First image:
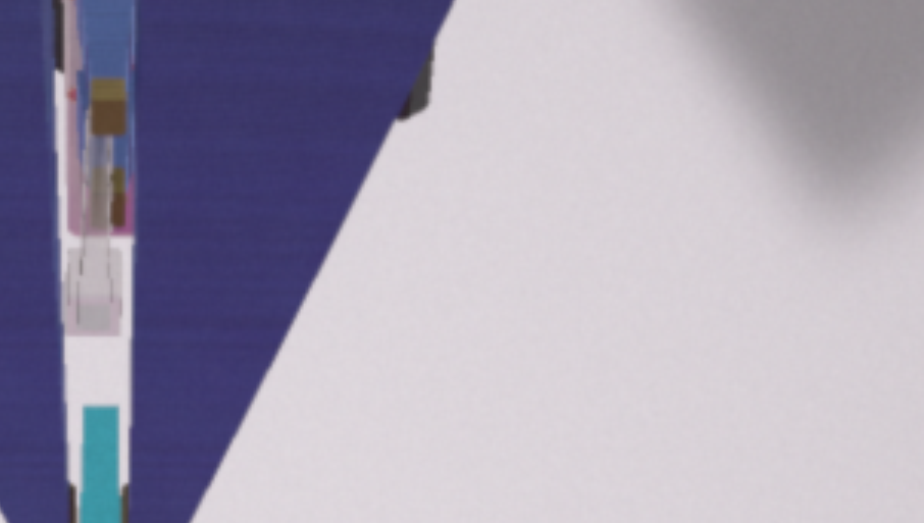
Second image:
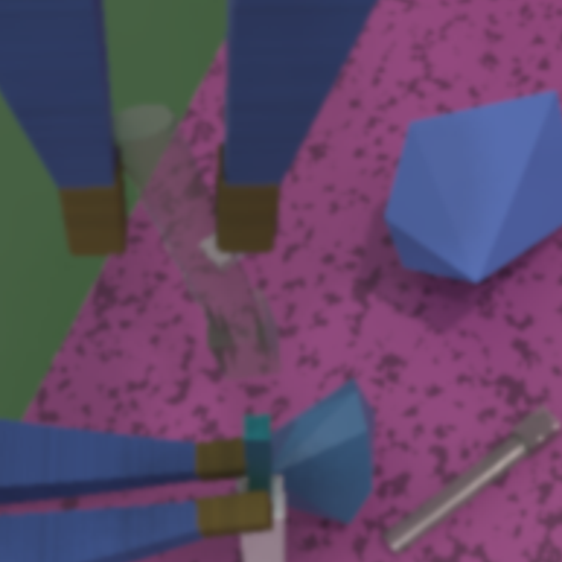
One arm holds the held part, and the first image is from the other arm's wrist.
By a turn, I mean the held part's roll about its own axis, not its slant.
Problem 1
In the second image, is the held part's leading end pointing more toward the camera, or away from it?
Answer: Away
